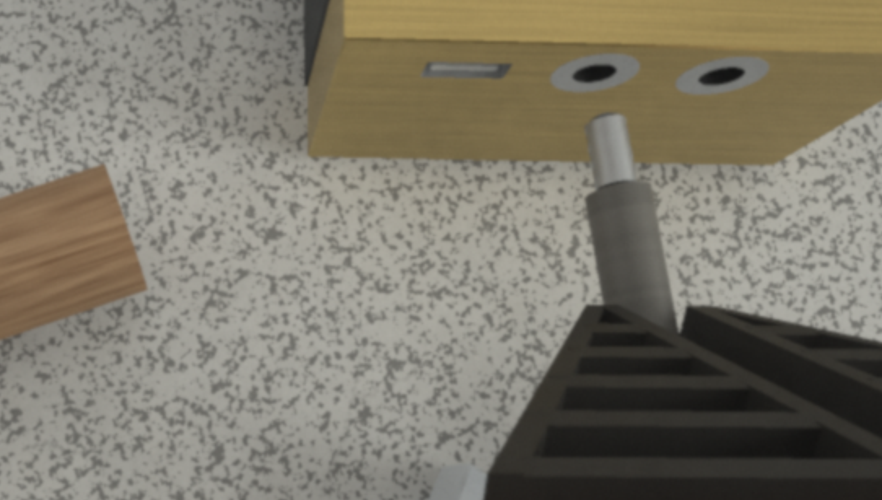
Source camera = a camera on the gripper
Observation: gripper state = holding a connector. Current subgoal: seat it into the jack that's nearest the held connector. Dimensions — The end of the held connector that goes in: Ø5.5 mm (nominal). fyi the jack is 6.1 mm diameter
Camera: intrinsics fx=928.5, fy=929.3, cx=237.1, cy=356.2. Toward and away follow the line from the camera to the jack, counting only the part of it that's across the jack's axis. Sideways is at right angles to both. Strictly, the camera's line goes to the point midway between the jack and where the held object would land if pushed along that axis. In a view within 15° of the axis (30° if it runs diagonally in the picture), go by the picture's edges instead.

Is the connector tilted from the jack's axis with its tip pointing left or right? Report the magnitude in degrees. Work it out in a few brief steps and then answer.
Tip at [603, 117]
20 mm back along its center line: [628, 254]
If it were straight, that would be at [612, 255]
The difference has a component of 16.8 px right
At about 7.86 px/mm, that's 16.8 / 7.86 = 2.1 mm
Its back end leans asin(2.1 / 20) = 6° that way, so its tip points left
Answer: left, 6°
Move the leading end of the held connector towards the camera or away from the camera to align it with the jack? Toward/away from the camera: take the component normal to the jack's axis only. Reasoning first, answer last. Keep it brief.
Tip at [603, 117], jack at [594, 73]
Gap along the axis ≈ 7.5 mm
Pushed straight in, it lands at [600, 67]
Its miss has a component of 4.9 px towards the camera
Scale that way ≈ 2.97 px/mm
Offset = 4.9 / 2.97 = 1.6 mm
Answer: away
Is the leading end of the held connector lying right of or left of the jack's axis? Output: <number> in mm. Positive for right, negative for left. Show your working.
Tip at [603, 117], jack at [594, 73]
Gap along the axis ≈ 7.5 mm
Pushed straight in, it lands at [600, 67]
Its miss has a component of 7.0 px right
Scale that way ≈ 7.56 px/mm
Offset = 7.0 / 7.56 = 0.9 mm
Answer: 0.9
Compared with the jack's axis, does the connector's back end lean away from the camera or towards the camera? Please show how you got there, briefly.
Tip at [603, 117]
20 mm back along its center line: [628, 254]
If it were straight, that would be at [612, 255]
The difference has a component of 1.8 px away from the camera
At about 1.77 px/mm, that's 1.8 / 1.77 = 1.0 mm
Its back end leans asin(1.0 / 20) = 3° that way, so its tip points towards the camera
Answer: away
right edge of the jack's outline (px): [616, 69]
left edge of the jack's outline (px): [572, 76]
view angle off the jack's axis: 66°
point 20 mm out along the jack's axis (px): [602, 206]
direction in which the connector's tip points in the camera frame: [-0.11, -0.98, 0.15]
